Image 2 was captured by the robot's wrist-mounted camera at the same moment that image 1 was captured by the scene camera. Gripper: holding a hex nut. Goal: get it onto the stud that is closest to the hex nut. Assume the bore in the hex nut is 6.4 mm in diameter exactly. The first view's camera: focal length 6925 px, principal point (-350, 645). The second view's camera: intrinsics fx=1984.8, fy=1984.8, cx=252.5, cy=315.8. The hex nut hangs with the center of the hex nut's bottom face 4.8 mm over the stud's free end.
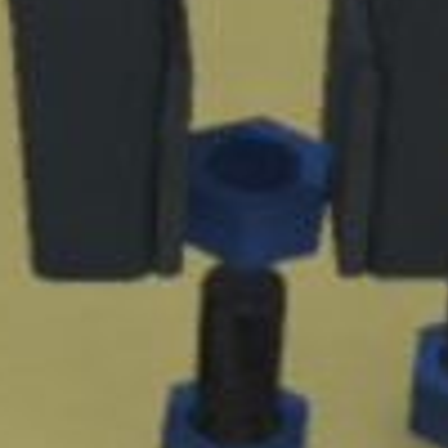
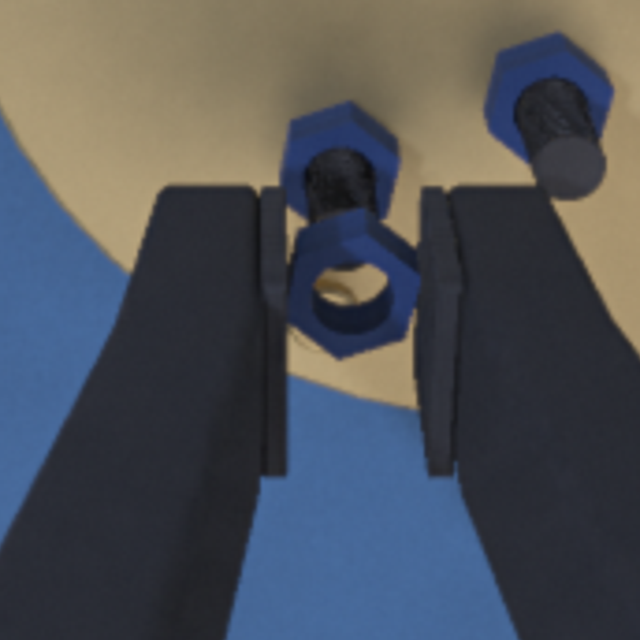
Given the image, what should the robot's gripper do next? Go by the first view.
It's lined up and straight, so guide it straight on.
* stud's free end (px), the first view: (244, 282)
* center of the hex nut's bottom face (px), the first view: (250, 225)
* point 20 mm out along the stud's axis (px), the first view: (259, 40)
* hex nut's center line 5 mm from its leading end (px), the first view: (254, 165)
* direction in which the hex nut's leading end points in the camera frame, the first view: [0.00, 0.76, 0.65]
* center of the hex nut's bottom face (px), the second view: (349, 268)
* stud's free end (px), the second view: (345, 241)
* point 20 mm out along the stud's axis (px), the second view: (355, 366)
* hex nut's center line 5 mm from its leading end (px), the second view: (352, 298)
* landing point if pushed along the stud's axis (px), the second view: (347, 240)
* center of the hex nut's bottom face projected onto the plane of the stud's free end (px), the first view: (246, 282)
